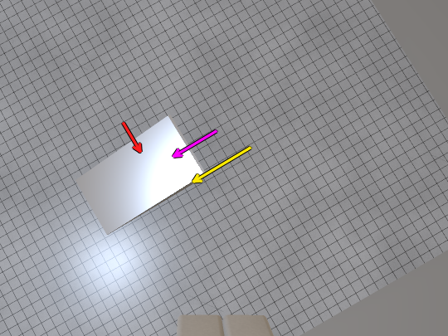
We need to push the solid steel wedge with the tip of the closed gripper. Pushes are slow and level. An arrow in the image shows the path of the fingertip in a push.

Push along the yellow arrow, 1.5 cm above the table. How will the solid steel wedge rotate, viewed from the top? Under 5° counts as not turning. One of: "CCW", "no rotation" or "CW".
CW
